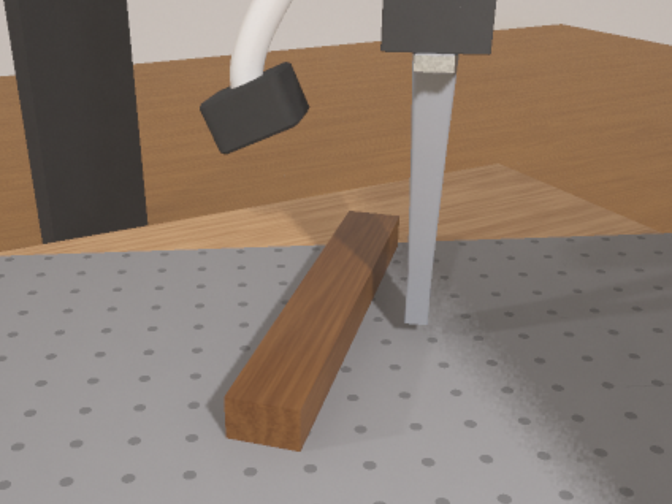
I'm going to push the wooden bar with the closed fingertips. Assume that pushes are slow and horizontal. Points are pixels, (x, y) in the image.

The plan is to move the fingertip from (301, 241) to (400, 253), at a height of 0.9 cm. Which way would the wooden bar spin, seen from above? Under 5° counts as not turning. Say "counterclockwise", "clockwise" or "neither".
clockwise
